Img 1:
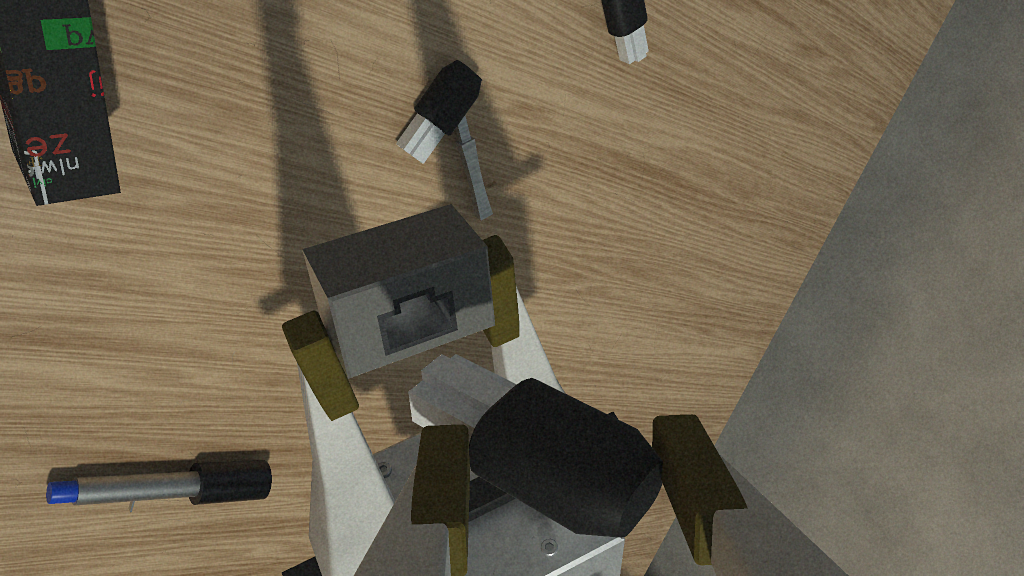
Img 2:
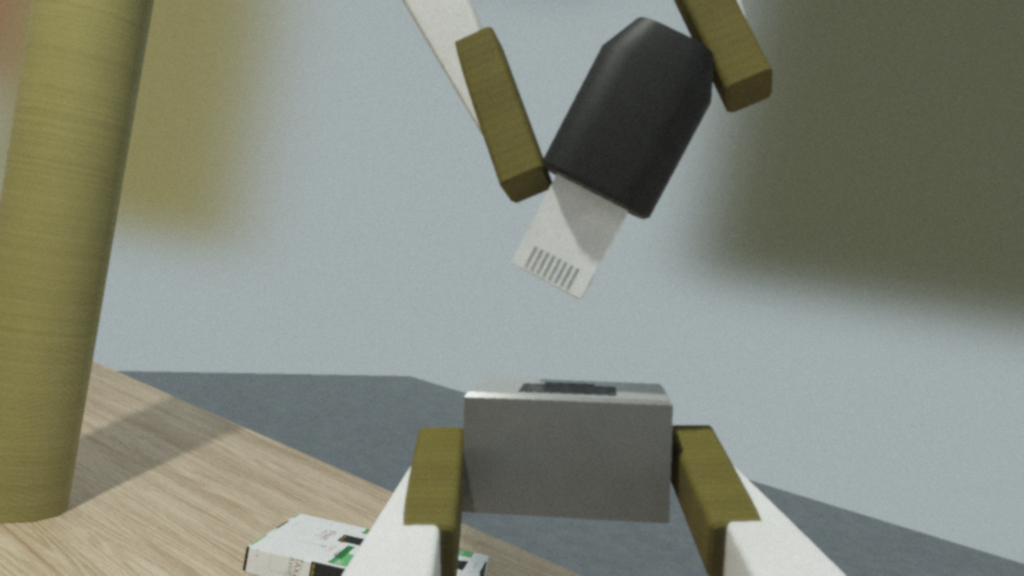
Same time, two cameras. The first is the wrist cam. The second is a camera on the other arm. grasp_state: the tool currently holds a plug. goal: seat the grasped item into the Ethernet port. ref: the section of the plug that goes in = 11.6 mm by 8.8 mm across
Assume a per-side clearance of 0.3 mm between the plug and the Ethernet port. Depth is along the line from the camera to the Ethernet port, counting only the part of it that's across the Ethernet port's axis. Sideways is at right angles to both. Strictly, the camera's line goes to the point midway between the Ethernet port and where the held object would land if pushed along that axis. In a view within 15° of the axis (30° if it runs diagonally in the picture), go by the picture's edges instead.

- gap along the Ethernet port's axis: 1.6 cm
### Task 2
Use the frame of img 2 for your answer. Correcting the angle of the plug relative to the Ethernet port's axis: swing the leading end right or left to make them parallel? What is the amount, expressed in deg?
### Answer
right, 26.1°
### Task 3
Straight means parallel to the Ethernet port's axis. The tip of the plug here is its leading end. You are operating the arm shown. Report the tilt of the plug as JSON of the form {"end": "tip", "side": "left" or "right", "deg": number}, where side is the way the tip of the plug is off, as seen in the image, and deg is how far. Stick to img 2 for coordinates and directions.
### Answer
{"end": "tip", "side": "left", "deg": 26.1}
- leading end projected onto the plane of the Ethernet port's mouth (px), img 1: (400, 331)
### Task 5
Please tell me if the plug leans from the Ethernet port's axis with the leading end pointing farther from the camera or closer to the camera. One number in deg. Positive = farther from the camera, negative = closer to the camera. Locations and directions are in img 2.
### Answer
2.0
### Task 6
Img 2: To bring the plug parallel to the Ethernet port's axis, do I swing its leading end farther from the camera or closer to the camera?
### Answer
closer
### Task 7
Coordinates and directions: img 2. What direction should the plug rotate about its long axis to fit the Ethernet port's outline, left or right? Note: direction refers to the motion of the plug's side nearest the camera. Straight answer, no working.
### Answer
right
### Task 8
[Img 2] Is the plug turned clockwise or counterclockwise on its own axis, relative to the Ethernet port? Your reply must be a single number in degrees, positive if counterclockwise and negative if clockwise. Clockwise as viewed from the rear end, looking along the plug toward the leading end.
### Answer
-3.1
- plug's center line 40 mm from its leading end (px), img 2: (673, 42)
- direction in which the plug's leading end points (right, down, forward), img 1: [-0.80, -0.34, 0.50]
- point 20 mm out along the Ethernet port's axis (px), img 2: (572, 257)
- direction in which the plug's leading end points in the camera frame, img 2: [-0.46, 0.88, 0.07]
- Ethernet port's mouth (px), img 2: (568, 389)
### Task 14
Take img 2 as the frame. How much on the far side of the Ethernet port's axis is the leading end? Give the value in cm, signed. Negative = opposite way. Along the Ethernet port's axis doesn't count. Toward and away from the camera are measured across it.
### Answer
0.0
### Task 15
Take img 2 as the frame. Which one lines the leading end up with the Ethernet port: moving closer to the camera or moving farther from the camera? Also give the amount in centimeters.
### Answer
0.0 cm
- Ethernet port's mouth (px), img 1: (418, 323)
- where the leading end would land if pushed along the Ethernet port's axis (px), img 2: (544, 388)
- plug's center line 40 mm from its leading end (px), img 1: (639, 497)
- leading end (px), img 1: (433, 386)
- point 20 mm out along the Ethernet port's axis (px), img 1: (461, 390)
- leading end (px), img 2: (547, 281)
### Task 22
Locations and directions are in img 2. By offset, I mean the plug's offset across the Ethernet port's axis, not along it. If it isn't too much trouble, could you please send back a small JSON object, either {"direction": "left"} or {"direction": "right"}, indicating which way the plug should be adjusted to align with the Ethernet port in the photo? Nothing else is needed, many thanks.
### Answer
{"direction": "right"}
